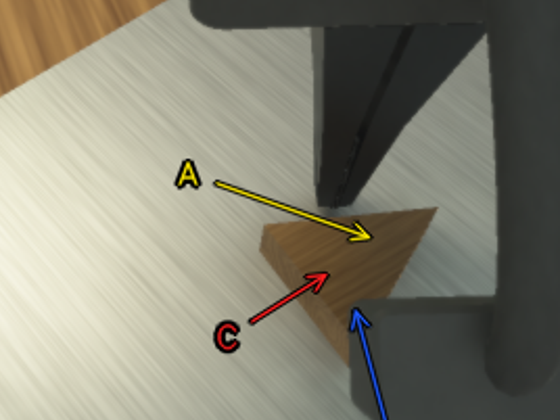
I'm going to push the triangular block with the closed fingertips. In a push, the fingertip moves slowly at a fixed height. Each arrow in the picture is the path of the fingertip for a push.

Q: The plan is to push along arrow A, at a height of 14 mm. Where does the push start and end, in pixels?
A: From (216, 183) to (368, 237)

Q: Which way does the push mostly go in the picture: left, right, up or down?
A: right

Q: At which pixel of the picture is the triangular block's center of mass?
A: (349, 269)

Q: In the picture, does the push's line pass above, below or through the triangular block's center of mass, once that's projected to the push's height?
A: Above it

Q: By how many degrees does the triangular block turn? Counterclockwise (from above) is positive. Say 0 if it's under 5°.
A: -6
